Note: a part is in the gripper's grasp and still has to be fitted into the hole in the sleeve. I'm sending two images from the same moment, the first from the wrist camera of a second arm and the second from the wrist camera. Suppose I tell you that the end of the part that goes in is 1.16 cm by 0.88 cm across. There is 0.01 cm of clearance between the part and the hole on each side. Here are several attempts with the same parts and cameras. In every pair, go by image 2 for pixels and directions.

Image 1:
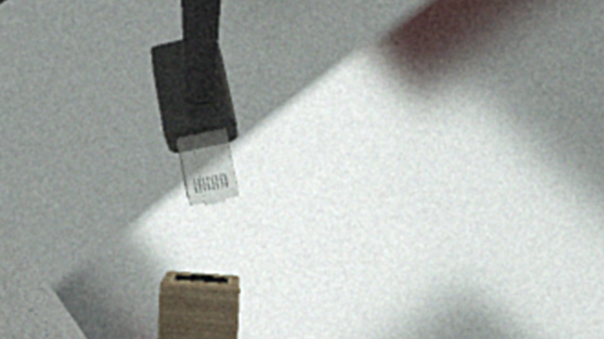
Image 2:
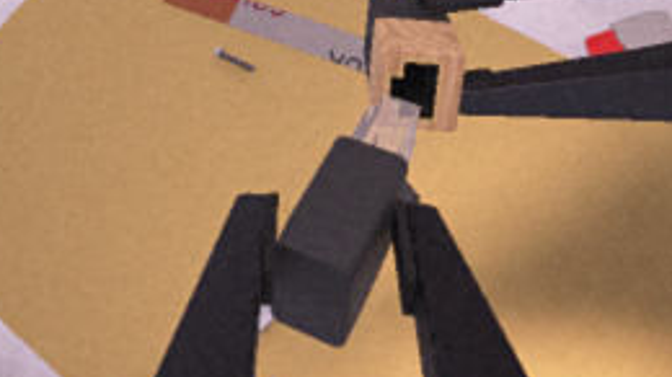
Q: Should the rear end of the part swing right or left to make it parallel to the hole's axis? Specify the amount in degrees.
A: 25.4° right

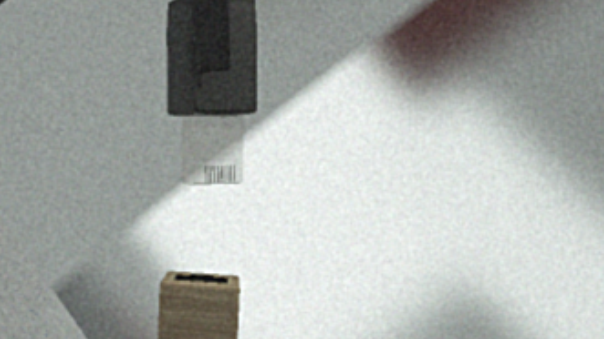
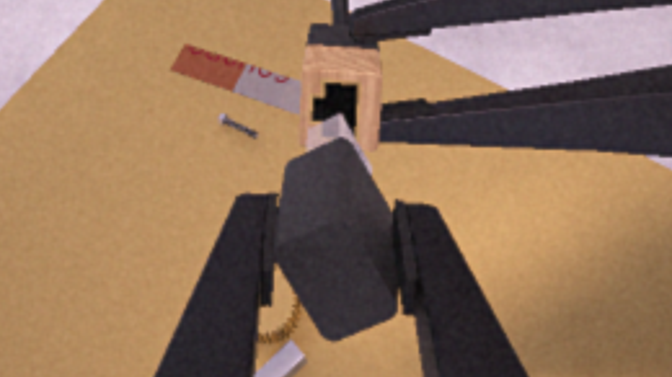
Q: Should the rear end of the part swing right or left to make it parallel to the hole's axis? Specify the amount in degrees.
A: 0.0°

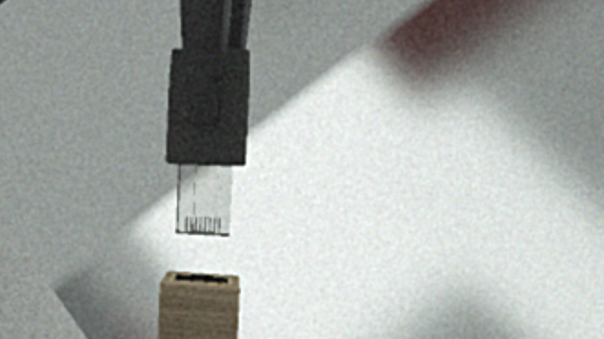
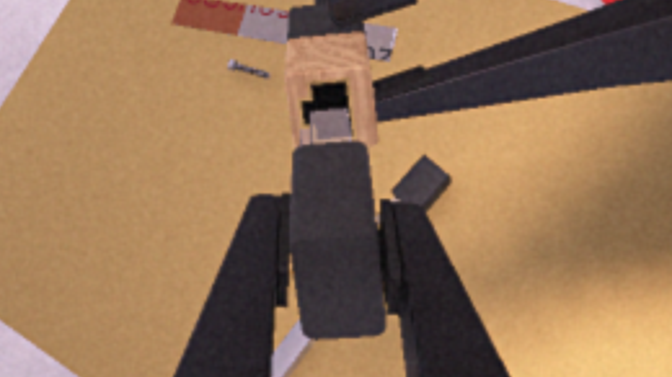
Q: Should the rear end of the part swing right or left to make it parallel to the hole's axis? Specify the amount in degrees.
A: 0.1° right

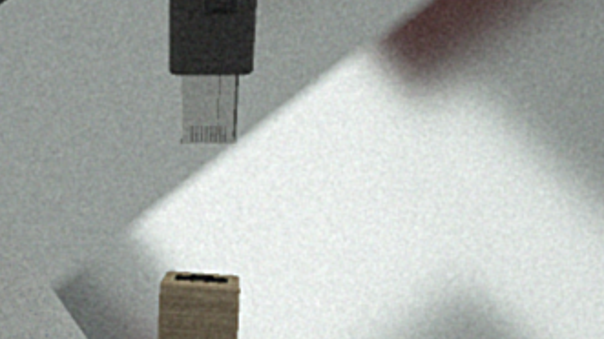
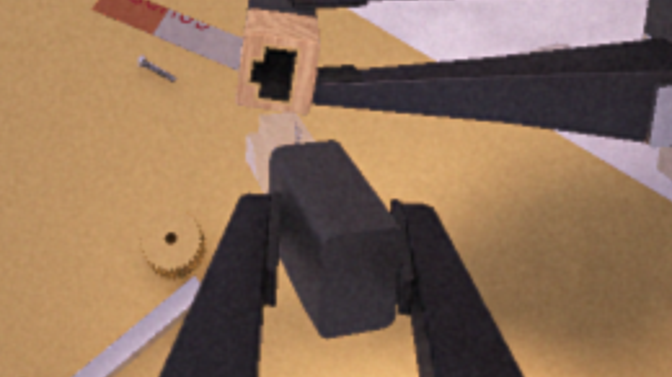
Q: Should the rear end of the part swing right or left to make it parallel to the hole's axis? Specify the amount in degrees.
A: 17.7° left

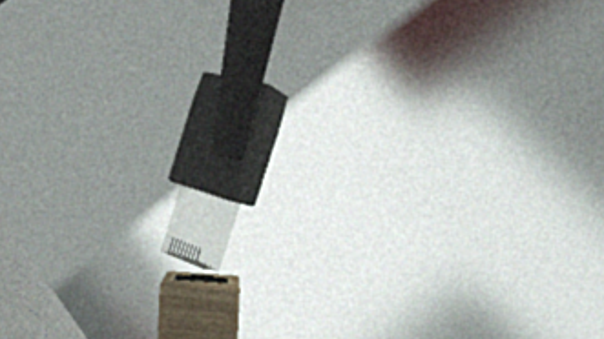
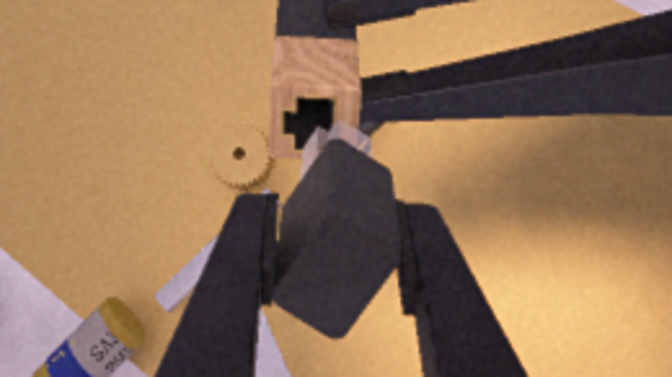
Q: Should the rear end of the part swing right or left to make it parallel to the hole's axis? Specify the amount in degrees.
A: 1.3° right

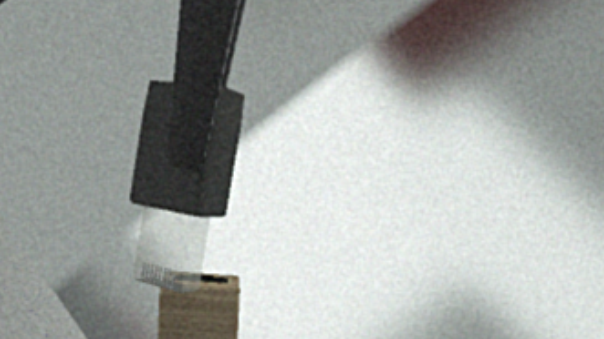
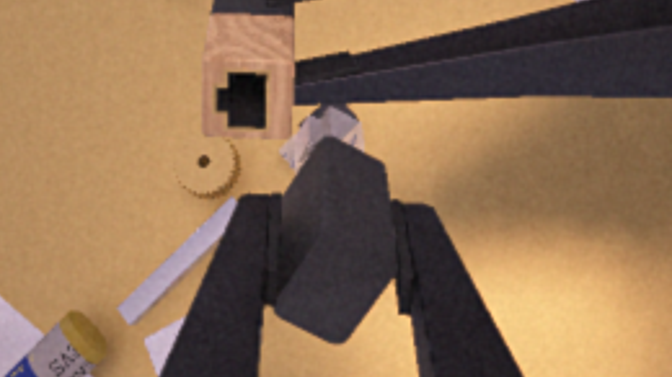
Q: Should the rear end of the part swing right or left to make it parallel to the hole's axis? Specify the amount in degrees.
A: 0.9° right
